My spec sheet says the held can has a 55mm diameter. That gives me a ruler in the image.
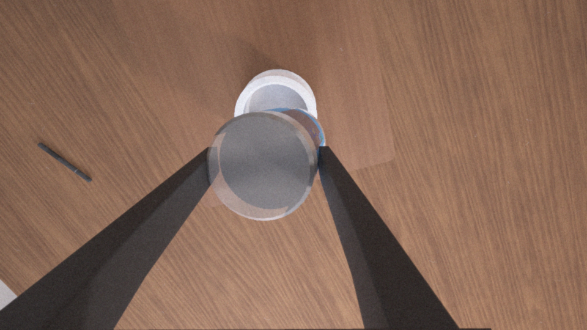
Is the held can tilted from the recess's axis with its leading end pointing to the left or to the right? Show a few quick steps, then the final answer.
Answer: Leading end at [290, 142]
50 mm back along its center line: [277, 153]
If it were straight, that would be at [289, 165]
The difference has a component of 12.4 px to the left
At about 1.59 px/mm, that's 12.4 / 1.59 = 7.8 mm
Its tail end leans asin(7.8 / 50) = 9° that way, so its leading end points to the right
Answer: right
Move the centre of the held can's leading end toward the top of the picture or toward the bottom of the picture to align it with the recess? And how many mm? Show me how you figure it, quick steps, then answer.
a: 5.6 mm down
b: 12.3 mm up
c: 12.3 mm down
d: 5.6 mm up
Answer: Leading end at [290, 142], recess at [275, 118]
Gap along the axis ≈ 29.7 mm
Pushed straight in, it lands at [290, 132]
Its miss has a component of 13.9 px toward the bottom of the picture
Scale that way ≈ 1.13 px/mm
Offset = 13.9 / 1.13 = 12.3 mm
Answer: b
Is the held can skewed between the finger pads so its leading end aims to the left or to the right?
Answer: right
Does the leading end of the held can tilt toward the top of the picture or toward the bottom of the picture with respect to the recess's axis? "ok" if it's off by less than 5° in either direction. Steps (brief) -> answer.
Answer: Leading end at [290, 142]
50 mm back along its center line: [277, 153]
If it were straight, that would be at [289, 165]
The difference has a component of 11.3 px toward the top of the picture
At about 1.5 px/mm, that's 11.3 / 1.5 = 7.5 mm
Its tail end leans asin(7.5 / 50) = 9° that way, so its leading end points toward the bottom of the picture
Answer: down
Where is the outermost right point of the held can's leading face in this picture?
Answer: [323, 142]
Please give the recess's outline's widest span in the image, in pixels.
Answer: 66 px
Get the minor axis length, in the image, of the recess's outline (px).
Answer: 64 px
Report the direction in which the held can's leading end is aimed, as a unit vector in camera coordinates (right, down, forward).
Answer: [0.16, -0.21, 0.96]
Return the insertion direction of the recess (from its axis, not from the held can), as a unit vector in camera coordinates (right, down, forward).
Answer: [0.00, -0.36, 0.93]
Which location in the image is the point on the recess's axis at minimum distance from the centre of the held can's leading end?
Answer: [273, 126]
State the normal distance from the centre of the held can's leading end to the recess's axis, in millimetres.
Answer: 17.8 mm
